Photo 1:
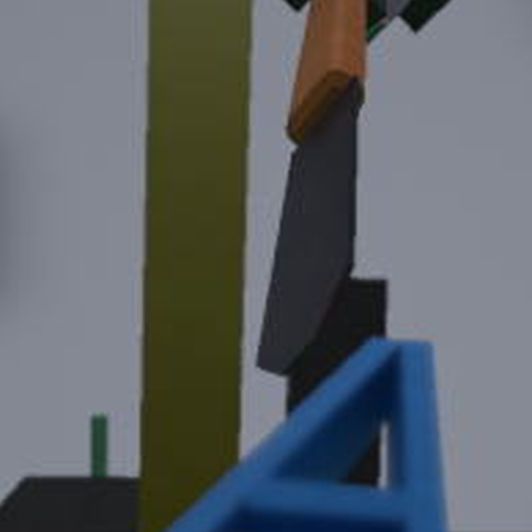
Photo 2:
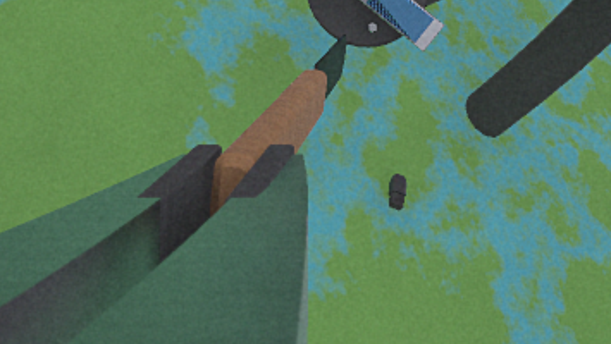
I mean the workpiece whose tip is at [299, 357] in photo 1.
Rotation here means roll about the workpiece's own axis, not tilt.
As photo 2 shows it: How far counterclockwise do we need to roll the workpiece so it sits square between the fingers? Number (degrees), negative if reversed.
7

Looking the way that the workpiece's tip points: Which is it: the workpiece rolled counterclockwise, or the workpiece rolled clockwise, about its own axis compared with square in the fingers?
clockwise

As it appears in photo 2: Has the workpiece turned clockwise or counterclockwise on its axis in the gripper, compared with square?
clockwise

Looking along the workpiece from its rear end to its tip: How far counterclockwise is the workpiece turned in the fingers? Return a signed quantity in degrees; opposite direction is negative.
-7
